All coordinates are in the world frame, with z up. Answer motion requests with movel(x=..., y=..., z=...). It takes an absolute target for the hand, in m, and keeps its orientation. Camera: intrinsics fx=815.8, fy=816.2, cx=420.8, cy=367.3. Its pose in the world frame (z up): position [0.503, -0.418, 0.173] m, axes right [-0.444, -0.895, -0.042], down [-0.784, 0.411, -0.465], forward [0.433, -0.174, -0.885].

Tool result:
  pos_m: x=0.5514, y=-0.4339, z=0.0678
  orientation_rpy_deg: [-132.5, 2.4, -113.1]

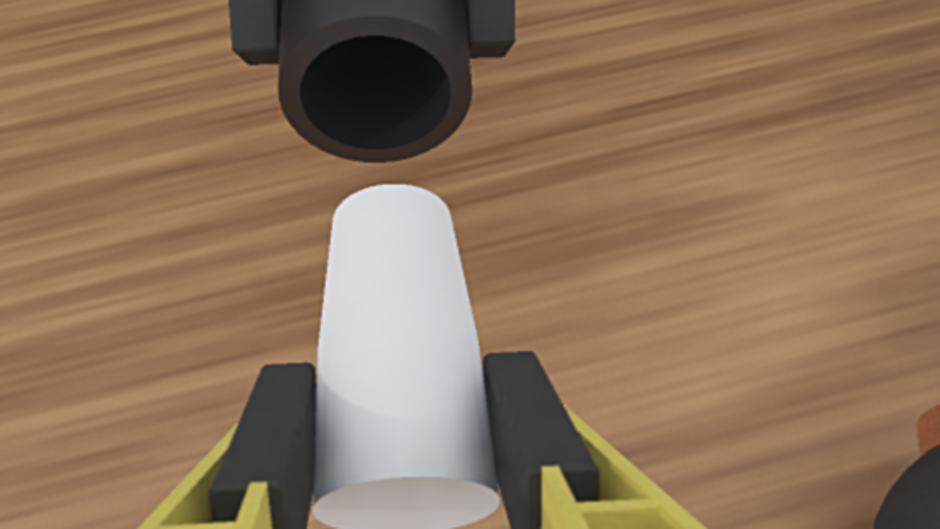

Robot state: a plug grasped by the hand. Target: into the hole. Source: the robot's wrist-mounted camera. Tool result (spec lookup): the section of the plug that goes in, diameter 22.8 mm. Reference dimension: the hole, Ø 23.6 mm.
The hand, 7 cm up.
movel(x=0.5514, y=-0.4339, z=0.1378)
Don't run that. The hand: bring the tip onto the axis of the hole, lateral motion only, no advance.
movel(x=0.5519, y=-0.4325, z=0.0759)
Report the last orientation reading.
[-132.5, 2.4, -113.1]
